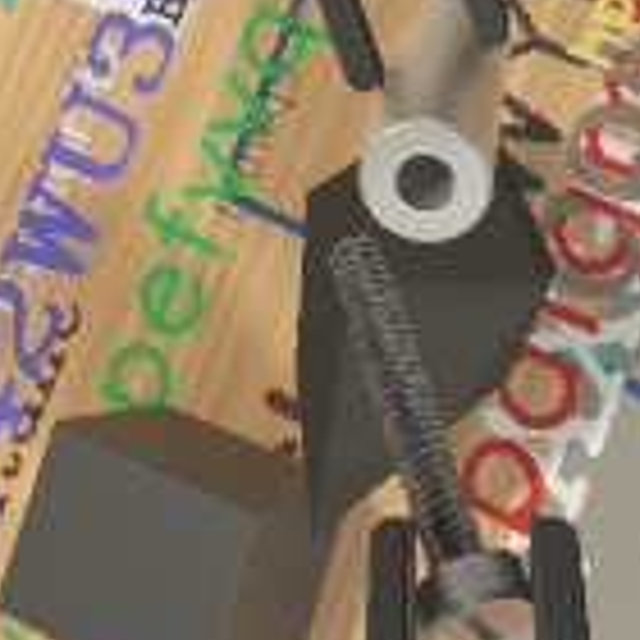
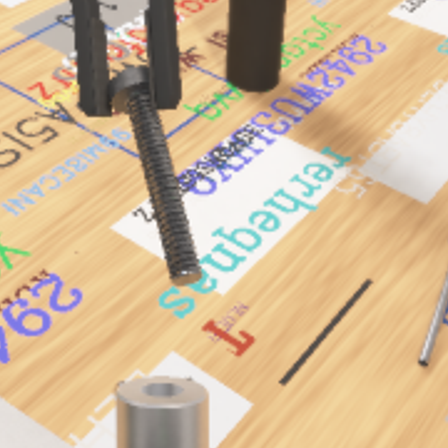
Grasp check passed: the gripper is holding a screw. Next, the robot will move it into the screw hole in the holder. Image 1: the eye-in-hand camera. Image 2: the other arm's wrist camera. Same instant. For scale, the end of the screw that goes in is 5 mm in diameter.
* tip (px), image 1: (354, 252)
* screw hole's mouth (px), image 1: (425, 182)
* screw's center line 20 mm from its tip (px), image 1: (419, 447)
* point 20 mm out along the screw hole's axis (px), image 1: (403, 291)
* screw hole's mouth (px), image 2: (162, 389)
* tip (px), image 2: (187, 280)
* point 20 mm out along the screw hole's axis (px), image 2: (161, 257)
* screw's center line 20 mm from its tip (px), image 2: (156, 160)
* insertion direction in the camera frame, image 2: [0.01, 1.00, 0.03]
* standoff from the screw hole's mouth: 17 mm
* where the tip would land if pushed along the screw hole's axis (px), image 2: (188, 398)
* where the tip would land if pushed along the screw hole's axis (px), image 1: (378, 161)
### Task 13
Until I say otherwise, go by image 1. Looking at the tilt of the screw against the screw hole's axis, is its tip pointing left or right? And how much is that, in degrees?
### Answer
28° left
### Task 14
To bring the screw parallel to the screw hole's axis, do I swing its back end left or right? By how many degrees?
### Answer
28° left
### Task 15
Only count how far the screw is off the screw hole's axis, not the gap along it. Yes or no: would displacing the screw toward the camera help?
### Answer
No
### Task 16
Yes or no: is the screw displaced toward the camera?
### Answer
Yes
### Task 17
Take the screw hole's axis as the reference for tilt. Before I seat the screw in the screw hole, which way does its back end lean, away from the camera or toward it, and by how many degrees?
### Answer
Away from the camera, by 20 degrees.
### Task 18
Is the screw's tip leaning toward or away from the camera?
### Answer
It's leaning toward the camera.
